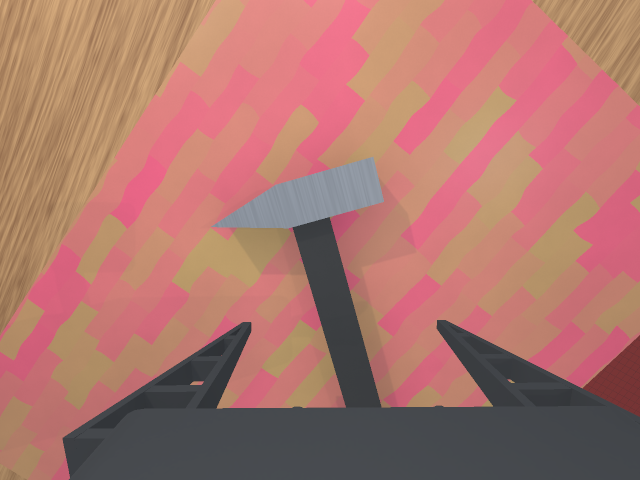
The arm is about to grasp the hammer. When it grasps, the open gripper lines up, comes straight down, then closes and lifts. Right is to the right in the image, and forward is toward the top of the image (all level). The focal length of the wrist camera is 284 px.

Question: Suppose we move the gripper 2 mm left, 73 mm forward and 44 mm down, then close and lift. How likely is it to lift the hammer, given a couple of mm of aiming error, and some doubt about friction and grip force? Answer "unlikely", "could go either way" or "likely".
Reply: unlikely

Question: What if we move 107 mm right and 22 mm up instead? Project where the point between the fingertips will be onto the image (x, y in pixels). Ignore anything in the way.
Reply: (580, 349)

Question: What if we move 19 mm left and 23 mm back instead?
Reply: (308, 363)

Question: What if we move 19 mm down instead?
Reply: (341, 310)

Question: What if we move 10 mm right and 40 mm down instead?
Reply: (354, 297)
